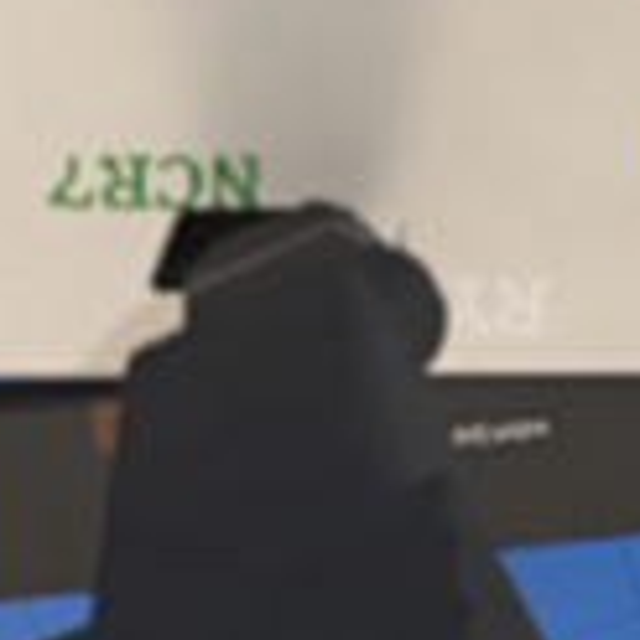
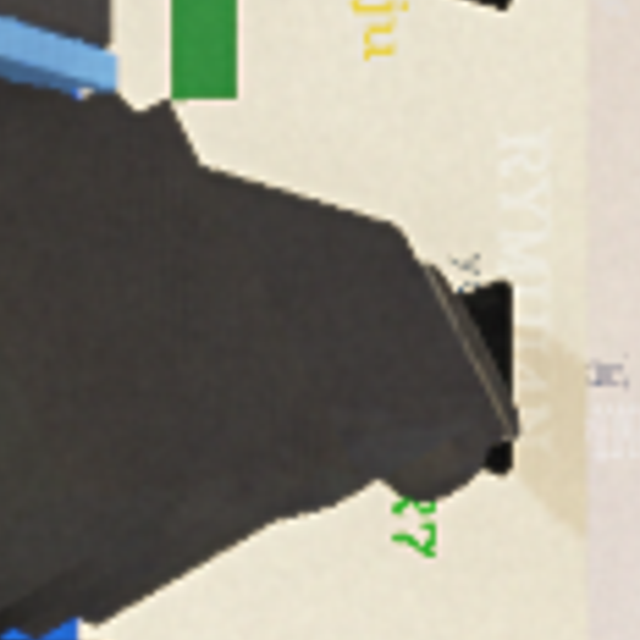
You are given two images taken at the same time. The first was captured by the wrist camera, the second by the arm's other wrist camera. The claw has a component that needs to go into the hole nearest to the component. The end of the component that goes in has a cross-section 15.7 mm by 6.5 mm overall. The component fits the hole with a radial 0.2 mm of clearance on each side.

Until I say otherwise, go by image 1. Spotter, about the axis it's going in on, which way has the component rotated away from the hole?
Counterclockwise
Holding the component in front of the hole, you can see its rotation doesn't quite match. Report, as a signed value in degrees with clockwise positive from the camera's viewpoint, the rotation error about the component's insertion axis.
-28 degrees
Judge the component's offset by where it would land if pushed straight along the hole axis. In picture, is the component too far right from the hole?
Yes
